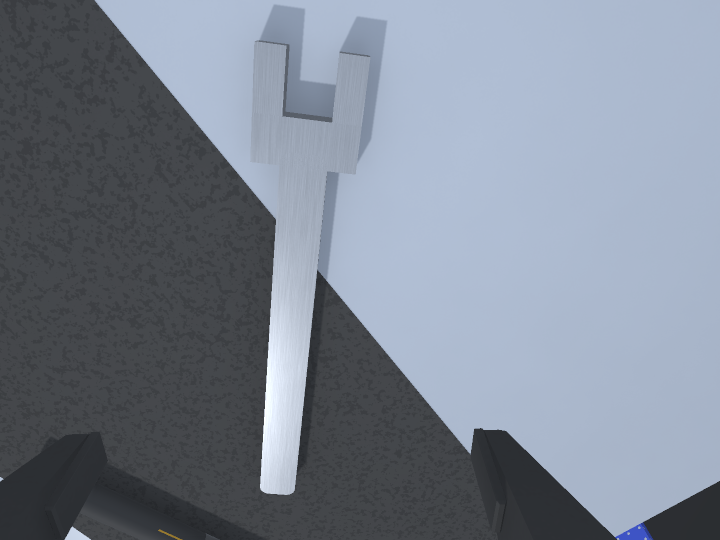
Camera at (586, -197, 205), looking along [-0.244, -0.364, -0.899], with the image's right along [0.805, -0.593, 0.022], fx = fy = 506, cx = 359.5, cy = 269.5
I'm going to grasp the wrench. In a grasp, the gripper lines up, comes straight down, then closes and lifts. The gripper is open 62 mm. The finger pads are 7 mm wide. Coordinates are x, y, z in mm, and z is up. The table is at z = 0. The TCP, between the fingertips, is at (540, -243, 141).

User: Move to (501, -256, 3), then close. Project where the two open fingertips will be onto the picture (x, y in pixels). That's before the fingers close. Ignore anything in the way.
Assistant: (202, 268) and (343, 268)

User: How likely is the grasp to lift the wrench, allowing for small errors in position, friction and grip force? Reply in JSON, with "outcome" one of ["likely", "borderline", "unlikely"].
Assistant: {"outcome": "likely"}
